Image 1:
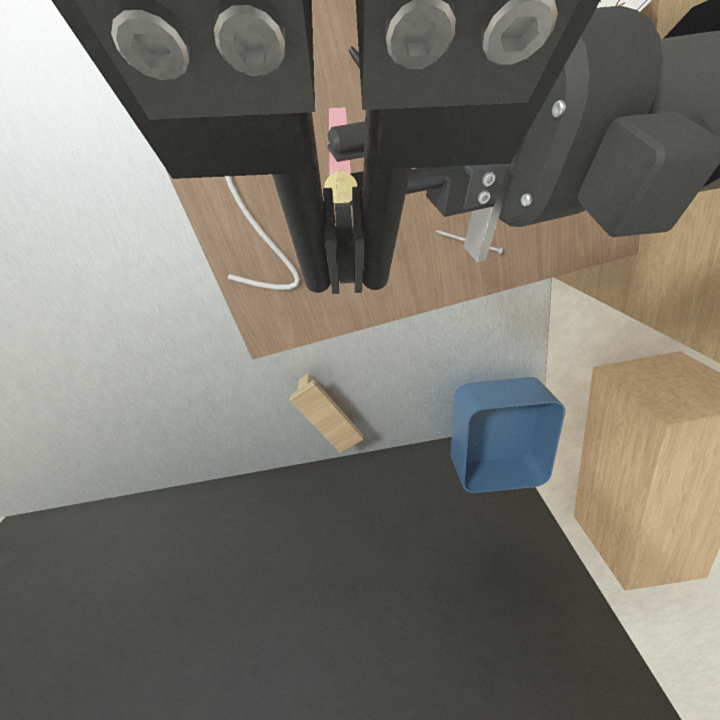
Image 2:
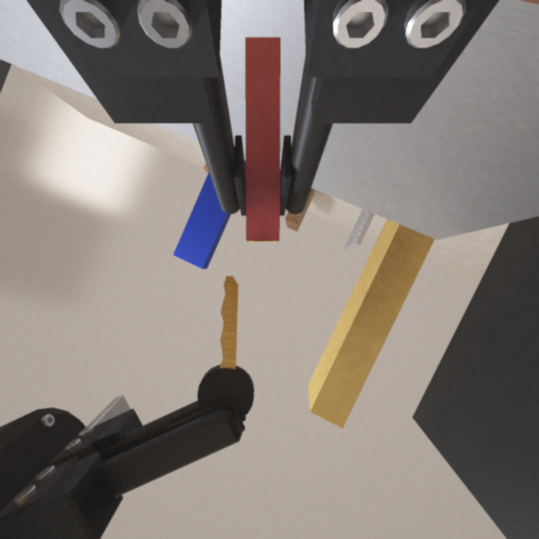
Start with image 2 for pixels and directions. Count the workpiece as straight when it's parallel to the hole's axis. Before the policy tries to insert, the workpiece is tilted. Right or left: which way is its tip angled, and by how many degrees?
Right, 2 degrees

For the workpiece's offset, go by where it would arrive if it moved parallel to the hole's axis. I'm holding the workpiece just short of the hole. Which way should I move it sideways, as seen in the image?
Right.

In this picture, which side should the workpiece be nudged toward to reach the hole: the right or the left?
It should be nudged toward the right.

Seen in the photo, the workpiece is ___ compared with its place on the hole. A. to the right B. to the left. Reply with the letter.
B
